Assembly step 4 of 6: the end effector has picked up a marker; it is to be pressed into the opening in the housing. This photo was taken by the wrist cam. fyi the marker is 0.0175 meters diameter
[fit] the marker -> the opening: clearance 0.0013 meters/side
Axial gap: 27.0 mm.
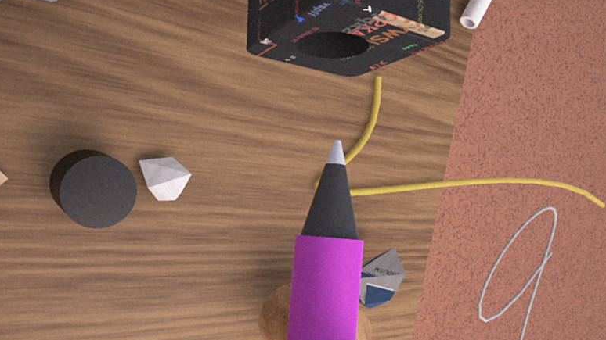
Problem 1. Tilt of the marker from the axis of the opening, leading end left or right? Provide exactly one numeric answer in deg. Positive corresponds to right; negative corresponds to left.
3

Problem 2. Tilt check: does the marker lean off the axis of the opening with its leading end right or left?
right

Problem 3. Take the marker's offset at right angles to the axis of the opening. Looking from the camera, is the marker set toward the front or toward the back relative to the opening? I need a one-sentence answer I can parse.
It is set toward the front.

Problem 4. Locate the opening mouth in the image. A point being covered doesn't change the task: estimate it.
[332, 46]

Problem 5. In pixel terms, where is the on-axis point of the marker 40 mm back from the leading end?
[324, 295]

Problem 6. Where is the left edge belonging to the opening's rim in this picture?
[296, 45]

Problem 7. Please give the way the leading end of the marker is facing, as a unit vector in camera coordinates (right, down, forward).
[0.08, -0.99, 0.06]

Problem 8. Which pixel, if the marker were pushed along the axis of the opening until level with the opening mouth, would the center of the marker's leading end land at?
[339, 38]

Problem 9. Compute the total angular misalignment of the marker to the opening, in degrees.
3°

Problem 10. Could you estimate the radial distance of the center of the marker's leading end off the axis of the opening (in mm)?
5.7 mm
